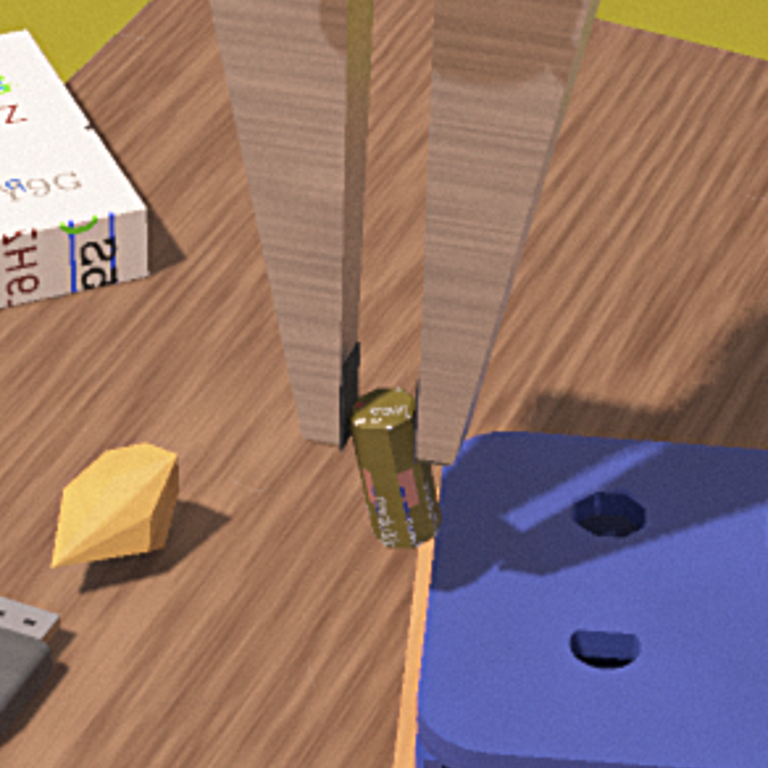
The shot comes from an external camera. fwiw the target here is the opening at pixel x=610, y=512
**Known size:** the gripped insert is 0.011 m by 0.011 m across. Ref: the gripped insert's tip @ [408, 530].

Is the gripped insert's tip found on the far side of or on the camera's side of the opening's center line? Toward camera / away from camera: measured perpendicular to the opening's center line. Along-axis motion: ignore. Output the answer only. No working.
Camera's side

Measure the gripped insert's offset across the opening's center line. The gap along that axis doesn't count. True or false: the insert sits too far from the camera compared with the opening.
False

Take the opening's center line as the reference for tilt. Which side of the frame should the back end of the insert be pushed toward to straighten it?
Right

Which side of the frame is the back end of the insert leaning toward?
Left

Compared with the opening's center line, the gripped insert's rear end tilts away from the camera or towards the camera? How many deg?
Away, 1°

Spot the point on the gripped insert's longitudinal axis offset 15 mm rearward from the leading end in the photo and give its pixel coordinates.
[393, 460]

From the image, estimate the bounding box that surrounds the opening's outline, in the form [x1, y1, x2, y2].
[574, 489, 645, 535]

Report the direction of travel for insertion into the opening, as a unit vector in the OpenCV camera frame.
[-0.05, 0.77, 0.64]

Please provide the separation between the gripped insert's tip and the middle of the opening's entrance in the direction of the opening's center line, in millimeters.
12.6 mm

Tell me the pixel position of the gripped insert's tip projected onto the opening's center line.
[615, 456]

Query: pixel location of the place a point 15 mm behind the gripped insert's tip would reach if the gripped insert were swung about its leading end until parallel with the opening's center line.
[411, 461]

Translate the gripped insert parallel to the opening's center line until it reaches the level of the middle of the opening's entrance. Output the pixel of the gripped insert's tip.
[406, 587]
